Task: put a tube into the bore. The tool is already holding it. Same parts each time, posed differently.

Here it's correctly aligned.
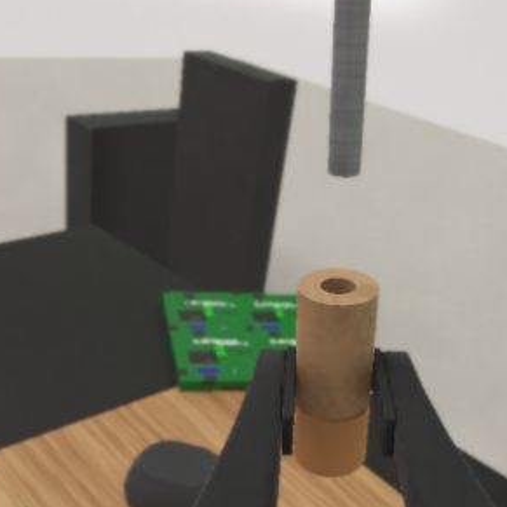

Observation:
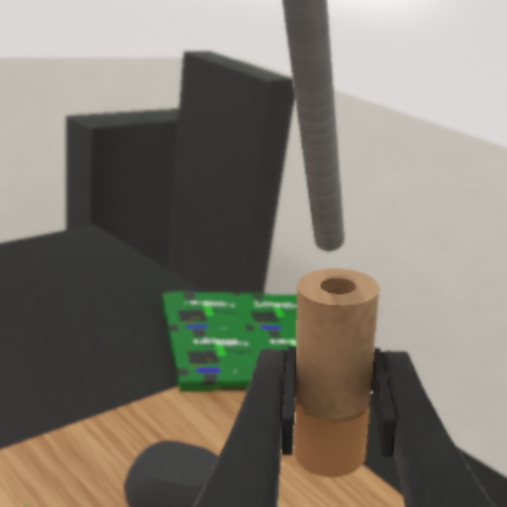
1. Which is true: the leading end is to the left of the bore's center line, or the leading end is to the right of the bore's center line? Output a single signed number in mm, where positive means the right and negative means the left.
-2.3
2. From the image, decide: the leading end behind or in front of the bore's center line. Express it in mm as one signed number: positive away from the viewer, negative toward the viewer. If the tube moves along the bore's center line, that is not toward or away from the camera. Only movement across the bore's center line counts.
3.6
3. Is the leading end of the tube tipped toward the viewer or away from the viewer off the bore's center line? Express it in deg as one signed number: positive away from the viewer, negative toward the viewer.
31
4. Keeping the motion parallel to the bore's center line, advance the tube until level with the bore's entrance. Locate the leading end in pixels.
(328, 278)
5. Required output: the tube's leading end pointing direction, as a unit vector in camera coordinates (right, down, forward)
[0.10, 0.48, 0.87]

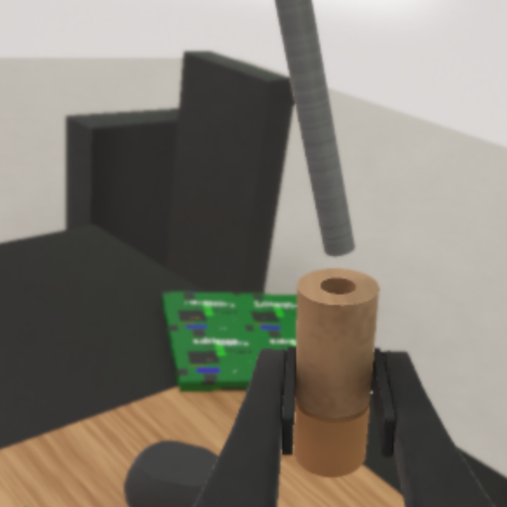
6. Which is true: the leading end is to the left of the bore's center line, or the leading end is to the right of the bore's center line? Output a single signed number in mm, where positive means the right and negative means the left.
0.0
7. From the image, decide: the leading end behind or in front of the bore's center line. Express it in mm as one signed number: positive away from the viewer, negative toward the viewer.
0.0
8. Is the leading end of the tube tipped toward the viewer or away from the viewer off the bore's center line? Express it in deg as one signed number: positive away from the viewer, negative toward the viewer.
3
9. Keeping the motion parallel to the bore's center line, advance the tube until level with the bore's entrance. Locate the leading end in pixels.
(338, 285)
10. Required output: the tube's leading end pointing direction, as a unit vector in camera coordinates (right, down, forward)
[0.20, 0.83, 0.52]

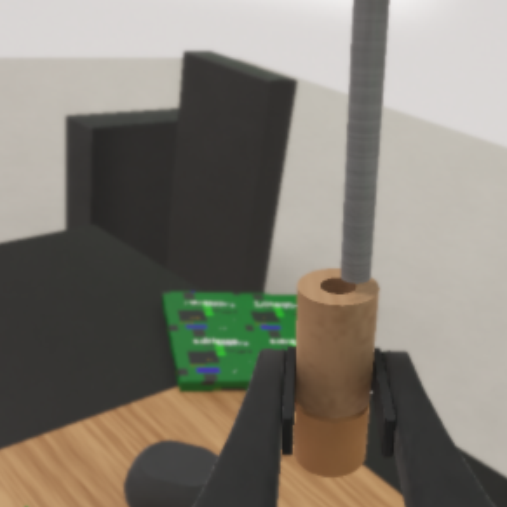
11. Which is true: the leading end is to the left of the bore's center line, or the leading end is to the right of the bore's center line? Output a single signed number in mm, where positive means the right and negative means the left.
3.6
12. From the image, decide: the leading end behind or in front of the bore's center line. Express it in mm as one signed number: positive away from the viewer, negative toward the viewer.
0.7
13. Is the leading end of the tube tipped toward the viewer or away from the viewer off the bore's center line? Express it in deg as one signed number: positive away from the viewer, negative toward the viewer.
0
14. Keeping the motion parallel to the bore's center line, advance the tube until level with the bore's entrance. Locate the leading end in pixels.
(355, 285)
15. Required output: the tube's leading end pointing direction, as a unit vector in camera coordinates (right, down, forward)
[-0.01, 0.86, 0.50]

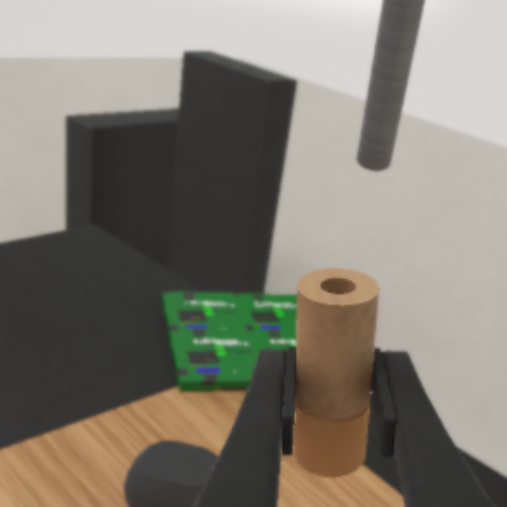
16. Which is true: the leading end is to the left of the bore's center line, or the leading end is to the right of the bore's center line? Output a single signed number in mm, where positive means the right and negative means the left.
5.5
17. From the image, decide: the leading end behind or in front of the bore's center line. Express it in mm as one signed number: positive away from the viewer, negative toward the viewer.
-5.8
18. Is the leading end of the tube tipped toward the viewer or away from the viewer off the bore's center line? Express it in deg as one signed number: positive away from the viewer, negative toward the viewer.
21
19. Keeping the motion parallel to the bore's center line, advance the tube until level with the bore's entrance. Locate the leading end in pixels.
(363, 299)
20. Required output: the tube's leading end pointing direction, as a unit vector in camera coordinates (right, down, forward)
[-0.07, 0.63, 0.78]

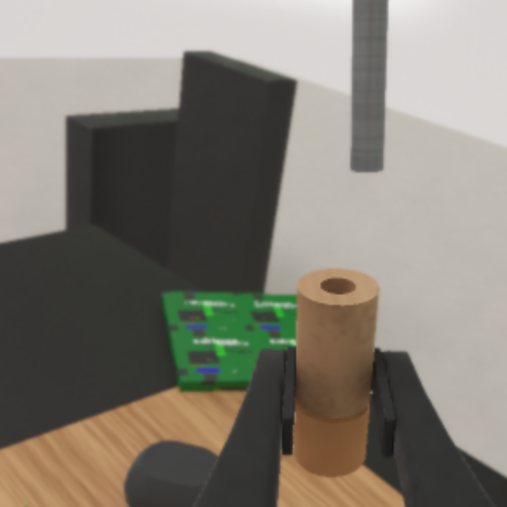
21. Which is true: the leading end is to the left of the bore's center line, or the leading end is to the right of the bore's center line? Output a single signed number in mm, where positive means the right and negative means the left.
4.5
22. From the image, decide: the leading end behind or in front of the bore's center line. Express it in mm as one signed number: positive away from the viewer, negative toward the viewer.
-0.1
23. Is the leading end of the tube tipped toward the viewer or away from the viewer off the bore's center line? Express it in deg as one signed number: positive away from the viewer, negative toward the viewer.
-6
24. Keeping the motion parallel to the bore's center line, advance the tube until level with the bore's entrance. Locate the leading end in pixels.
(359, 287)
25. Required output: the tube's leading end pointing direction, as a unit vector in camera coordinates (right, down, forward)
[0.02, 0.92, 0.40]

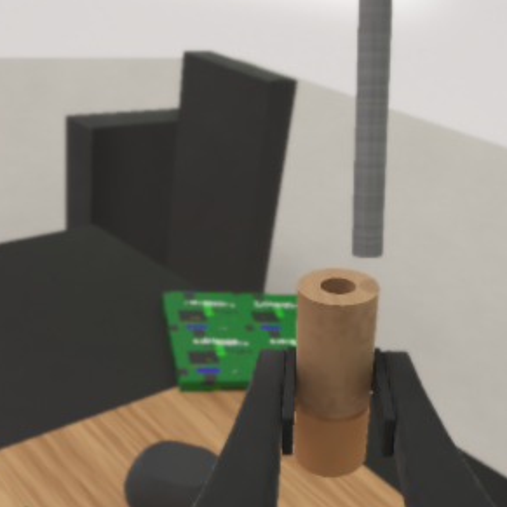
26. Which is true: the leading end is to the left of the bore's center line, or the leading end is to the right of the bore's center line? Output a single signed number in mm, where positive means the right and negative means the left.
5.7
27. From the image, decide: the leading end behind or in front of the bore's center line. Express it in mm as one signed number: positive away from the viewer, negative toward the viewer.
1.3
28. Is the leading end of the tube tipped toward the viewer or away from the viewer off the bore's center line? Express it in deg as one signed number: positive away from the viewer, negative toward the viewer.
-12
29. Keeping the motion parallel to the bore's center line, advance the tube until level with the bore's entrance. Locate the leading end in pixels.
(365, 284)
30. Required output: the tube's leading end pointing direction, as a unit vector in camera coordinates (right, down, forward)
[0.00, 0.95, 0.32]
